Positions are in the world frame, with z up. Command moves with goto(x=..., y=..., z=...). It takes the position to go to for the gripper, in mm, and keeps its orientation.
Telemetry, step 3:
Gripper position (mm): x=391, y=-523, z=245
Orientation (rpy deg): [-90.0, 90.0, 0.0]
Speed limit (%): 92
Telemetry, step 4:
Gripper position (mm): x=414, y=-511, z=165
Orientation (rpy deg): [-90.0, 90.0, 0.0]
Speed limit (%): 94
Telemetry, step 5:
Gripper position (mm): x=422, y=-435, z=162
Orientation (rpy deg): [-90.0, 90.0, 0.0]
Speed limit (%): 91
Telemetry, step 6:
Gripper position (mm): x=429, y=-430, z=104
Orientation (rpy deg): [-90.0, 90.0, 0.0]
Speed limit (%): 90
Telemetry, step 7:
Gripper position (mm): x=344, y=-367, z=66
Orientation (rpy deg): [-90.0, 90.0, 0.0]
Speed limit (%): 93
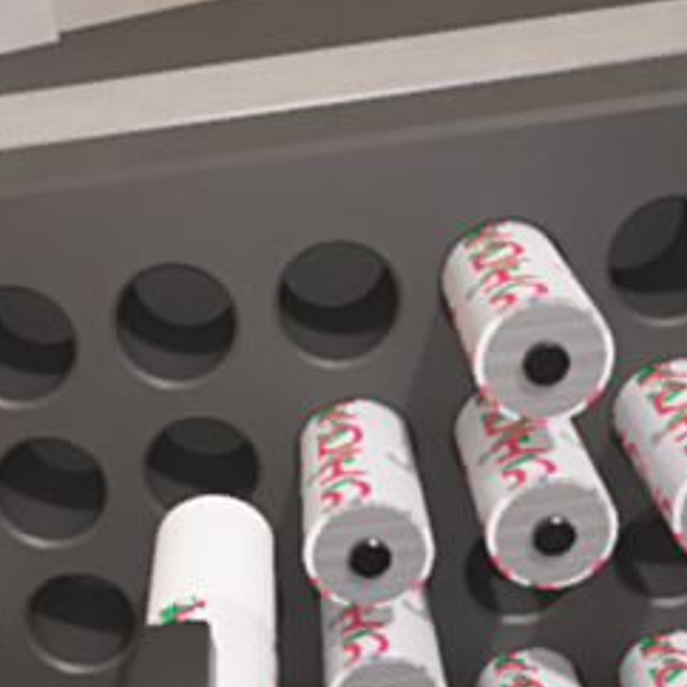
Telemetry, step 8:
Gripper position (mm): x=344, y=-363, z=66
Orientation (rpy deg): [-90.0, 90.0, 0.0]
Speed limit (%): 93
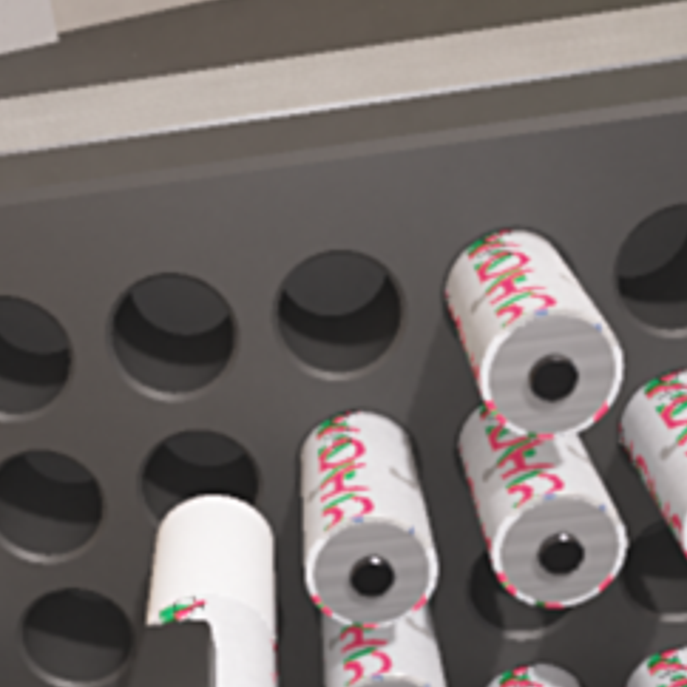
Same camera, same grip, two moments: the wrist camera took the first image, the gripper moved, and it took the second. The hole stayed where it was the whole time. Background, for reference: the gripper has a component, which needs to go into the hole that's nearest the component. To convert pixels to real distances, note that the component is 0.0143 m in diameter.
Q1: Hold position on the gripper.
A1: goto(x=344, y=-363, z=66)
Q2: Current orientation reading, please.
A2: [-90.0, 90.0, 0.0]
